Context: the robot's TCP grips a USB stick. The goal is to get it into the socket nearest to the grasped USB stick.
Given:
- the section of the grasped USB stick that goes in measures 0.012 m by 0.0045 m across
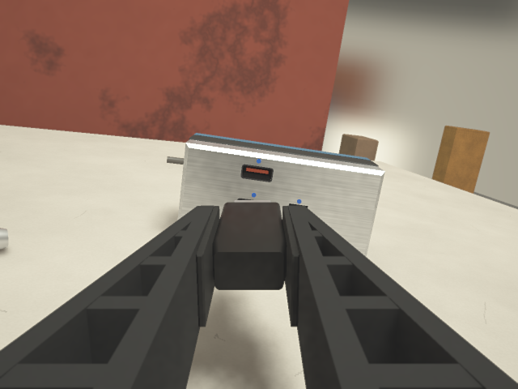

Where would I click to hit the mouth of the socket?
[257, 173]
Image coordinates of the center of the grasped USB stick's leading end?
[252, 206]
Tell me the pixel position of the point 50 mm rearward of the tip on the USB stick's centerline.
[249, 270]
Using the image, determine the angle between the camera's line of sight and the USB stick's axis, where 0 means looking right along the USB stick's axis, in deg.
16°
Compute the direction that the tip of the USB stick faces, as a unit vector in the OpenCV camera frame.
[0.00, -0.24, 0.97]
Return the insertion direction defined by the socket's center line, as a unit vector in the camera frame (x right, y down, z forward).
[0.00, -0.24, 0.97]
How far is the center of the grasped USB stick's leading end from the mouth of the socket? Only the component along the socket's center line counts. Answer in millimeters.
Can't tell exactly when looking along the axis: roughly 34 to 54 mm. A side view would settle it.
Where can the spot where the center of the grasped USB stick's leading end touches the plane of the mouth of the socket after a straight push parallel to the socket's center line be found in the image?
[254, 177]
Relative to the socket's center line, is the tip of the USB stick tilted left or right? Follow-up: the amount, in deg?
0°
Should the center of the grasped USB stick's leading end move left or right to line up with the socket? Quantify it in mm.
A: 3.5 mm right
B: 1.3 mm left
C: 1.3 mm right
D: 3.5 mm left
C
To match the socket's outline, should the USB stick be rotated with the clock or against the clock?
with
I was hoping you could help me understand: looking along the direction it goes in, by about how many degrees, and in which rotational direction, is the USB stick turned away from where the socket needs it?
8° counterclockwise
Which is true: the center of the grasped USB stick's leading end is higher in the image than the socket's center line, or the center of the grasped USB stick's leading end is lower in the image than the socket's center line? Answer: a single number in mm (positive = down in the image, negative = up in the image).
1.7
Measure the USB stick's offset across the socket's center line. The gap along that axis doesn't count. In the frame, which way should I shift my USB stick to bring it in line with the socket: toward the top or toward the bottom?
top
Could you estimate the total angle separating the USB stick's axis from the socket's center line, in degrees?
0°
